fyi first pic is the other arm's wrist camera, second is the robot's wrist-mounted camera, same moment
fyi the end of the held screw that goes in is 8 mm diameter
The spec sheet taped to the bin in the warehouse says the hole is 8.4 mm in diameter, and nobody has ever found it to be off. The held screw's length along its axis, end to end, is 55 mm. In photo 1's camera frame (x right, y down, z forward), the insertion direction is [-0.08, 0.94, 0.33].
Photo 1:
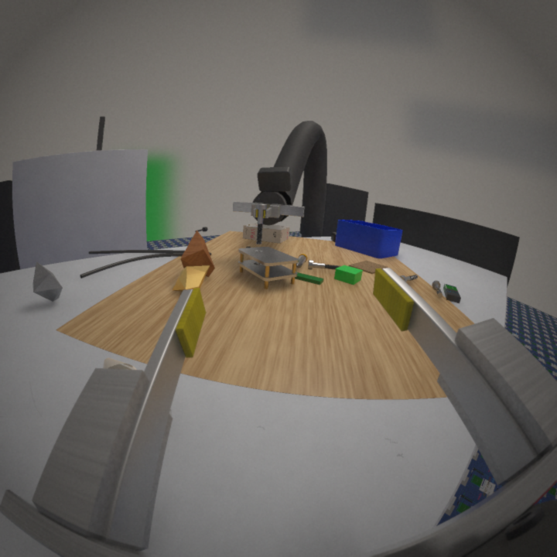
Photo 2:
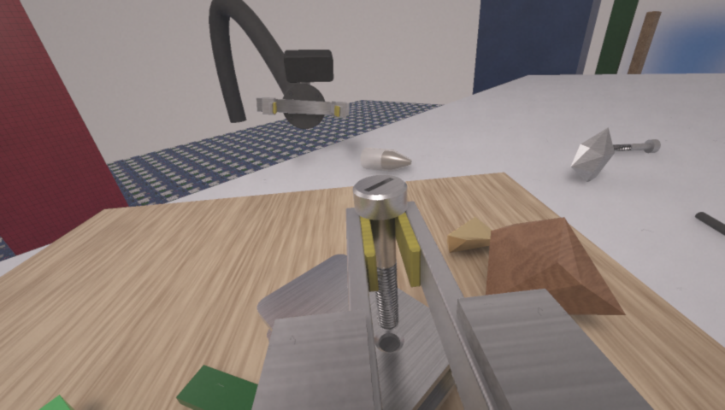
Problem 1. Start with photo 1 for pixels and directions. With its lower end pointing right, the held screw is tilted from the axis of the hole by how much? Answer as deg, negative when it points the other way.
0
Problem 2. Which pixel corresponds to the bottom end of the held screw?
(258, 244)
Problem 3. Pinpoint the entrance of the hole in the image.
(258, 250)
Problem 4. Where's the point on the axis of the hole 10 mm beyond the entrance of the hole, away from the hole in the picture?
(258, 244)
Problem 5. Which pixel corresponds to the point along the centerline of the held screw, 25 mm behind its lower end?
(260, 226)
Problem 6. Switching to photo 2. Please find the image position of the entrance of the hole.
(389, 339)
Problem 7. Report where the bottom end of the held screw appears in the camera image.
(388, 322)
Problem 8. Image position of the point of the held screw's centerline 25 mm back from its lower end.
(384, 269)
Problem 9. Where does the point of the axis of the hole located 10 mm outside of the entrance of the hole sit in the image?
(388, 321)
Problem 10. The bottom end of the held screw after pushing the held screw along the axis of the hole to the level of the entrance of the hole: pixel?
(389, 340)
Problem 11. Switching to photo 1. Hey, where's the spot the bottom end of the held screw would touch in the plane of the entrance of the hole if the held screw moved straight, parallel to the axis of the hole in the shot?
(258, 250)
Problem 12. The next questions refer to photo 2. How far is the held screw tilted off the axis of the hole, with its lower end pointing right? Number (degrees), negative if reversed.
0
